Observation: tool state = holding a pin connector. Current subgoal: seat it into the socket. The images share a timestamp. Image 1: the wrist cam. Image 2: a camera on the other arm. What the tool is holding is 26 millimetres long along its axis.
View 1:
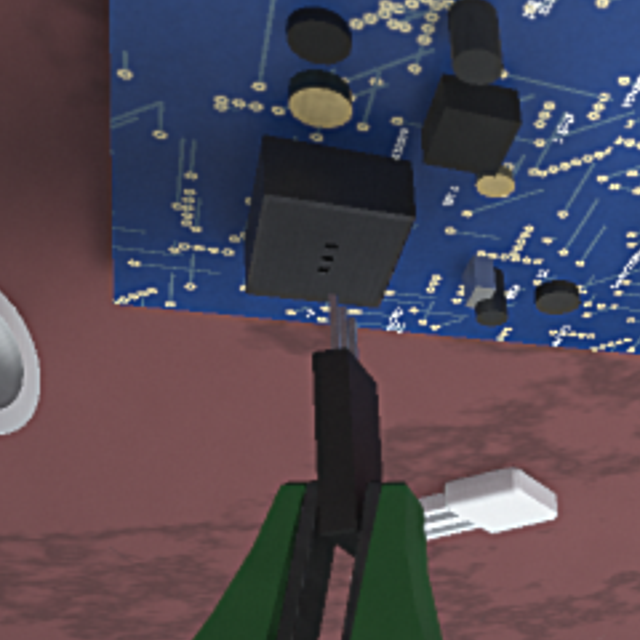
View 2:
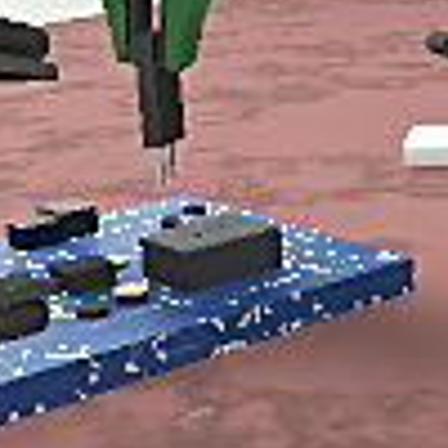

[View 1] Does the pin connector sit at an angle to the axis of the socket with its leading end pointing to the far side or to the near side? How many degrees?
0 degrees
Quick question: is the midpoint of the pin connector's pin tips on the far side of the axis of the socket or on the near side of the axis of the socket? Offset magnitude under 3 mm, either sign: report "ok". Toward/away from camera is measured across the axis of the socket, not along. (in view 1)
Near side
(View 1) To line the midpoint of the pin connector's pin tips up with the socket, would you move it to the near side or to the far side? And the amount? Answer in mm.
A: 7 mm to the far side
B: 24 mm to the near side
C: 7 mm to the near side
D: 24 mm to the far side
A
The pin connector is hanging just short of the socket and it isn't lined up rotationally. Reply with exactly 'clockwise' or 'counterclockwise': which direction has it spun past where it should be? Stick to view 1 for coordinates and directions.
counterclockwise
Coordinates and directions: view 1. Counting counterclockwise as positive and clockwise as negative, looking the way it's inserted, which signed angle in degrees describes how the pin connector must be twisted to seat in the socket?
-29°
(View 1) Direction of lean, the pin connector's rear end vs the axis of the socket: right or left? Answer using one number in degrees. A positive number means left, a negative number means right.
0
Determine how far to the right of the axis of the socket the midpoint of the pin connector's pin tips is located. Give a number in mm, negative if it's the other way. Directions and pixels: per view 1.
1
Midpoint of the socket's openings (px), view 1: (327, 259)
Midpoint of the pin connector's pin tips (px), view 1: (342, 308)
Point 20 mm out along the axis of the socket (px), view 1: (335, 419)
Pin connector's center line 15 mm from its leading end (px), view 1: (349, 439)
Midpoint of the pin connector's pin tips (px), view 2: (168, 181)
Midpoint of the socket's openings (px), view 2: (209, 230)
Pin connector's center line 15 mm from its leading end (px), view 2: (160, 96)
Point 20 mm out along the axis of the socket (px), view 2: (199, 120)
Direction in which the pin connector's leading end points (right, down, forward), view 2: [0.07, 0.97, 0.23]
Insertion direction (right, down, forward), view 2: [0.07, 0.97, 0.23]
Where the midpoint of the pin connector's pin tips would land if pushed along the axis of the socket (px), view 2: (174, 239)
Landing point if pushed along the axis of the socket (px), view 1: (338, 223)
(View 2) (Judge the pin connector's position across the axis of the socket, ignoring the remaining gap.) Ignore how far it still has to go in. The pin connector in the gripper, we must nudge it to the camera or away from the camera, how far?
Away from the camera, 4 mm.
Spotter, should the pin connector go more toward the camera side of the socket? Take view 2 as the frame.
No
